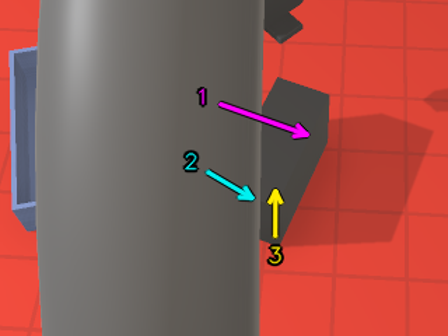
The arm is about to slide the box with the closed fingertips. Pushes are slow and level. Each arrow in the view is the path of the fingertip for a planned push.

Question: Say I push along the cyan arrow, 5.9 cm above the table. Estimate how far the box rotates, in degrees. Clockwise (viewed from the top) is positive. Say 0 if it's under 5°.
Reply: -29

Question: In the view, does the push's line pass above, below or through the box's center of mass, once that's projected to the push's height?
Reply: Below it

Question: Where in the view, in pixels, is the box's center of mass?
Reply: (278, 162)

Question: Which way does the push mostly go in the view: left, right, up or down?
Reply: right

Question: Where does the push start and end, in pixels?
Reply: From (208, 172) to (252, 198)
